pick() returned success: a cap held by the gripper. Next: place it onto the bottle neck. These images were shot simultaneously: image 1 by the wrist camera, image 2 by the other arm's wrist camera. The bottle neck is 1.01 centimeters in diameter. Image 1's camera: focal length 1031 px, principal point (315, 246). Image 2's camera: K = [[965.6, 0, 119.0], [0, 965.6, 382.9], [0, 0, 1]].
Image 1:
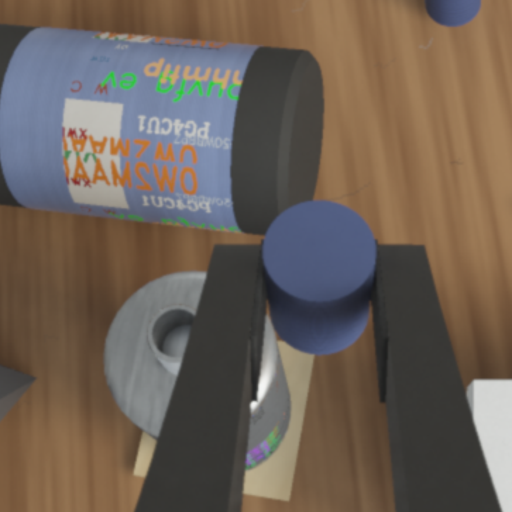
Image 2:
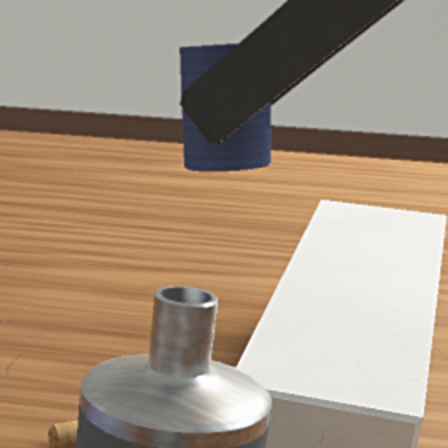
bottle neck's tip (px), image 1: (176, 332)
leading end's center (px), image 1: (319, 308)
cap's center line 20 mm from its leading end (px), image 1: (319, 249)
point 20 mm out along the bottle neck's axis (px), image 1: (156, 302)
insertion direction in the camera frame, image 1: [0.02, 0.31, 0.95]
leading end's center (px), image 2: (227, 166)
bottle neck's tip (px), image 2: (186, 295)
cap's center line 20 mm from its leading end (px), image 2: (224, 44)
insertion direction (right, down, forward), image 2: [-0.08, 0.92, 0.39]
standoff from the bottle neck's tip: 17 mm
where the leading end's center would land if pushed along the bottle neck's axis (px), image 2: (216, 259)
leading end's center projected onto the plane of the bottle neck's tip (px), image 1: (320, 333)

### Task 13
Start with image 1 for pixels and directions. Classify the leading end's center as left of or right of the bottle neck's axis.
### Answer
right

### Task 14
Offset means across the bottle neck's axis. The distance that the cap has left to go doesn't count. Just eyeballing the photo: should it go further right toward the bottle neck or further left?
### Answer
It should go further left.

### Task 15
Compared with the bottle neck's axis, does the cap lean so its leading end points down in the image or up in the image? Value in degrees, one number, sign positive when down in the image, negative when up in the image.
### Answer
9

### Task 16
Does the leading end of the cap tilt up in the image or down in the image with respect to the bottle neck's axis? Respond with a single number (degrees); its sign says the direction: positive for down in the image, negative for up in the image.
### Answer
9

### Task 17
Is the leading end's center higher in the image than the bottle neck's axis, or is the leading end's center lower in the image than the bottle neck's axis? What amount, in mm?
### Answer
0 mm

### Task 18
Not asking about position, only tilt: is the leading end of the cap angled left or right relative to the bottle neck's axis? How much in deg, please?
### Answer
left, 1 degree

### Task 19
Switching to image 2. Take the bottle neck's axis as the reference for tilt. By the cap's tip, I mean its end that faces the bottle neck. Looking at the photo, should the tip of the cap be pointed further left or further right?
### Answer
It should be pointed further left.

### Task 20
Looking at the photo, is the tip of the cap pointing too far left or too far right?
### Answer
It's pointing too far right.
